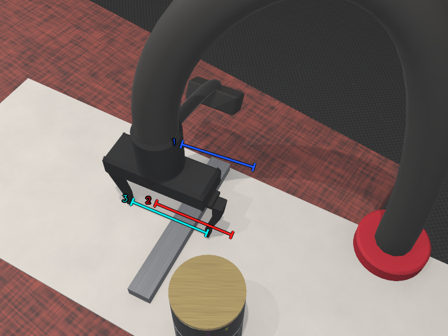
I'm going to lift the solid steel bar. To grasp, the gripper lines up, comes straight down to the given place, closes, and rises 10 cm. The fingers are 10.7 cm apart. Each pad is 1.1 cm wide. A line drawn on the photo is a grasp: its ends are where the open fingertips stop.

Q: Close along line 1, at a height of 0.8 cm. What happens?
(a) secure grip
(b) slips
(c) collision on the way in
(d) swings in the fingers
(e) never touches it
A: e
